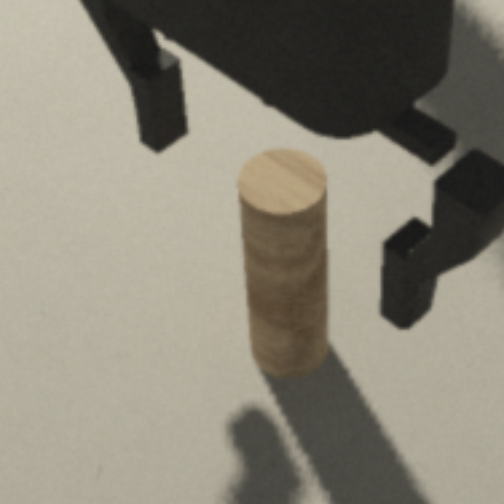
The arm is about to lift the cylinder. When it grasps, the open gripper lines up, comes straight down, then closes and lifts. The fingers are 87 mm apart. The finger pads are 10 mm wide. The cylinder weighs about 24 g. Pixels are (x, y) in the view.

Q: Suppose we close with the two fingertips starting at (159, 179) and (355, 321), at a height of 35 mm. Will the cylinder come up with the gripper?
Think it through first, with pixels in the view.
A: Way in: clear.
The fingers overlap it by 44 mm from their tips.
Width at the pads: 25 mm
Once gripped, the pads press on it head-on.
Weight: about 24 g
Center of mass: (286, 269), 2 mm horizontally from the middle of where it's gripped
The pads can hold that.
Answer: Yes
